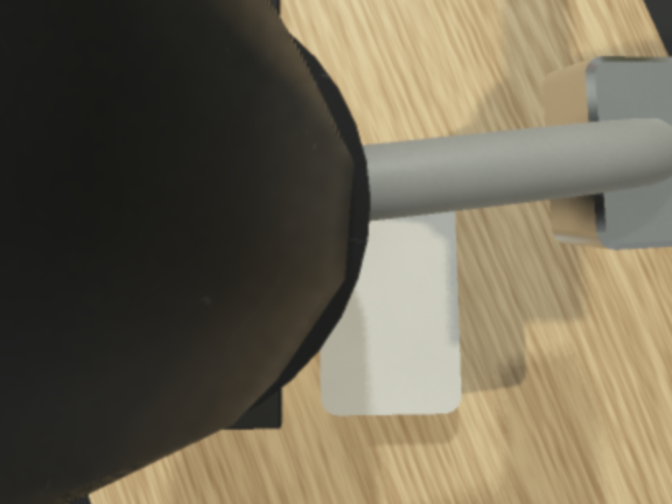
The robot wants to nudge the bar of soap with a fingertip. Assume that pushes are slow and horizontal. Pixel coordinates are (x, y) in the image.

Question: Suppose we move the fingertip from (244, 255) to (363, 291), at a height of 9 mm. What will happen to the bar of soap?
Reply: It slides along with almost no turn.
